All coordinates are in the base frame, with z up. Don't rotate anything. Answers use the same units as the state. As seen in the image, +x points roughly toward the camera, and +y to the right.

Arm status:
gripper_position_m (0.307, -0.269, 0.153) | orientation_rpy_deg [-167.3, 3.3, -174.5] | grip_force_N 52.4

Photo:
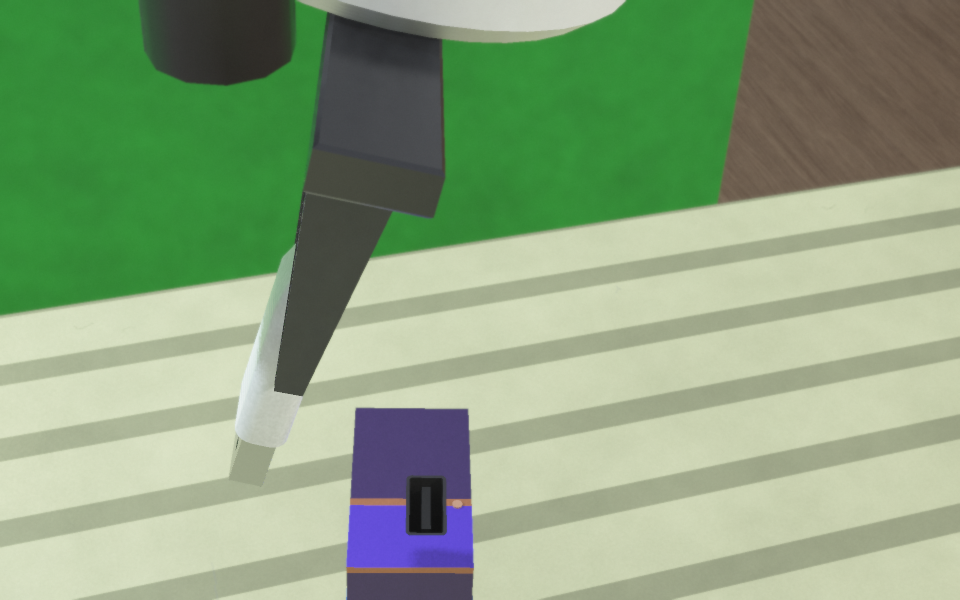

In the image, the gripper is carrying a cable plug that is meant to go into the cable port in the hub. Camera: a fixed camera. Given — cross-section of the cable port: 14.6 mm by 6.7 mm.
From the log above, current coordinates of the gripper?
(0.307, -0.269, 0.153)
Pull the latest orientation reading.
[-167.3, 3.3, -174.5]
